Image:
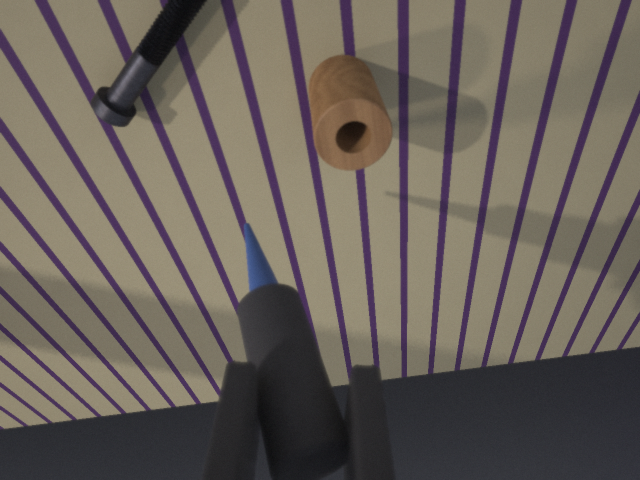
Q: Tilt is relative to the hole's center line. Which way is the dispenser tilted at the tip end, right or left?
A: Left

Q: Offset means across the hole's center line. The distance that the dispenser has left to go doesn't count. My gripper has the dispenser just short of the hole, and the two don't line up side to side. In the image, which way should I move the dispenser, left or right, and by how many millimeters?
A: Right, 32 mm

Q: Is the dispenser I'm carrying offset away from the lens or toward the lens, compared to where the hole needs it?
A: It's offset away from the lens.

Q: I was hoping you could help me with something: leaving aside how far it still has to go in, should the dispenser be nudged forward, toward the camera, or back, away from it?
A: forward

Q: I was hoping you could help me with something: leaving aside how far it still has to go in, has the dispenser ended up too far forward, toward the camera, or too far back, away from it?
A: back
